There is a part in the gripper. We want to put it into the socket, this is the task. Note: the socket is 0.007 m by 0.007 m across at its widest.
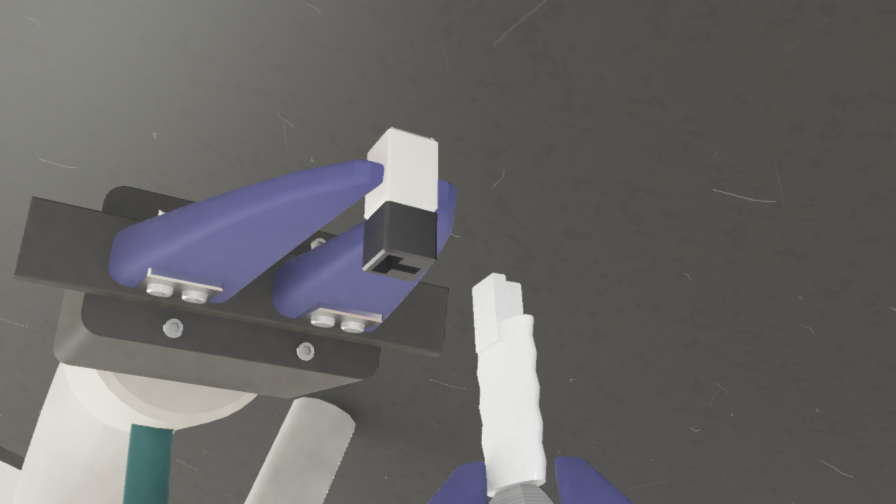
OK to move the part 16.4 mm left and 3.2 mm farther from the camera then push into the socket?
Not yet. Swing the part's tail end 3.1° left, pivoting on its leading end. Then make that move, and guide it straight in.

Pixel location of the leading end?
[499, 282]

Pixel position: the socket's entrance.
[399, 267]

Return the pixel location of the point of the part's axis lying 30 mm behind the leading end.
[514, 471]

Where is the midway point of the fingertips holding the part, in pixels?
[520, 469]

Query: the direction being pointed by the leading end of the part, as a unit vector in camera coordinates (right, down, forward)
[-0.05, -0.91, 0.41]

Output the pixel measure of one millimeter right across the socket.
6.1

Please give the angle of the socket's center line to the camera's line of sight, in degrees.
65.1°

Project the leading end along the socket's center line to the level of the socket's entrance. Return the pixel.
[499, 259]

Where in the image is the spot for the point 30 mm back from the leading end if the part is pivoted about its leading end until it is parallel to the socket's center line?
[503, 470]
